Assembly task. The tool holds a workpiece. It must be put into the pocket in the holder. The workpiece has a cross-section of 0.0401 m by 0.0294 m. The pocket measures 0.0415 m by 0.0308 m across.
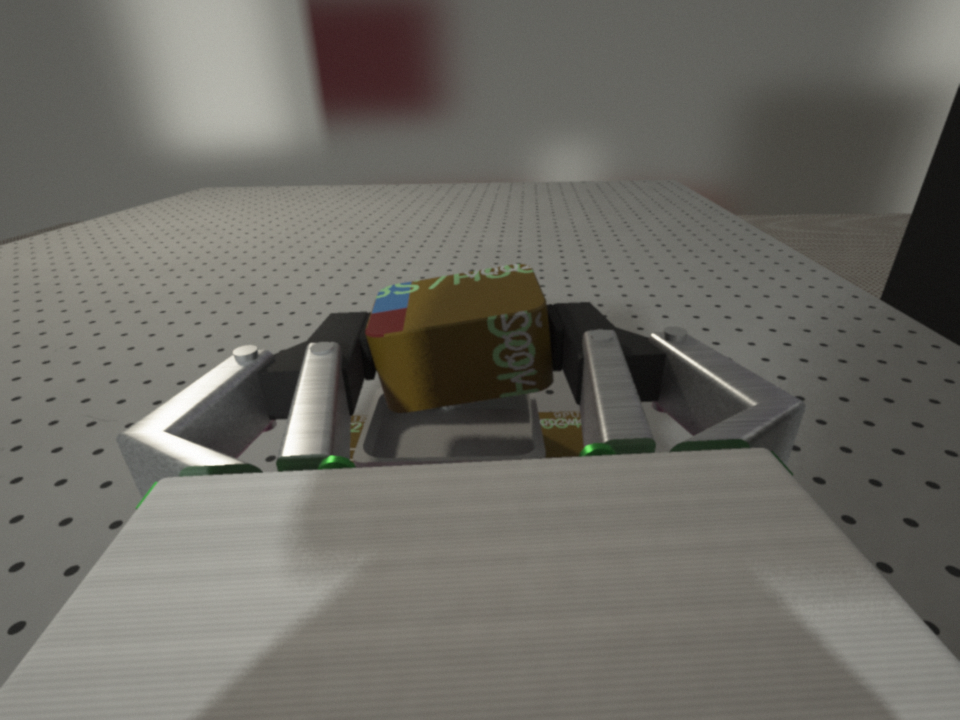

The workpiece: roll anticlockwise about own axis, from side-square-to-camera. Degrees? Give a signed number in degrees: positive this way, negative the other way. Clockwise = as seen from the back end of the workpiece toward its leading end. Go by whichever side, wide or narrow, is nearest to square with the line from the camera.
-4
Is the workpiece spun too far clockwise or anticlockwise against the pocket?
anticlockwise
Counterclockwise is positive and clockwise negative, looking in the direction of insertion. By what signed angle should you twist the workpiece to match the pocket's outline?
-3°
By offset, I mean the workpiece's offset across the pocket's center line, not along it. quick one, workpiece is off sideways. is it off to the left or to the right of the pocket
to the right
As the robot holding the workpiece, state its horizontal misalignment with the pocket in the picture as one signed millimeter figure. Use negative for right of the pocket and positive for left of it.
-4.9 mm
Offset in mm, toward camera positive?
-5.6 mm
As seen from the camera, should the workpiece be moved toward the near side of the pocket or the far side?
near
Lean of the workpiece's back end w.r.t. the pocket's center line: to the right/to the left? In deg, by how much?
Left, 8 deg
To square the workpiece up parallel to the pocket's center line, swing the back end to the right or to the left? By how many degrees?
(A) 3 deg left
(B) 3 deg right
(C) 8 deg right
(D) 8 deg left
C
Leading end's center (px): (468, 370)
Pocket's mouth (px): (452, 418)
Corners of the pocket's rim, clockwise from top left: (381, 388), (528, 385), (539, 455), (358, 458)
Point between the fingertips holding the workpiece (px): (461, 327)
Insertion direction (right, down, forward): [0.03, 0.88, 0.46]
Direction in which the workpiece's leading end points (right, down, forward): [0.16, 0.85, 0.50]
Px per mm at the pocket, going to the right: 3.9
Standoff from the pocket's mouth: 10.5 mm
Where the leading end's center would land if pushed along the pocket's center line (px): (470, 405)
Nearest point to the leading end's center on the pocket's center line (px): (449, 382)
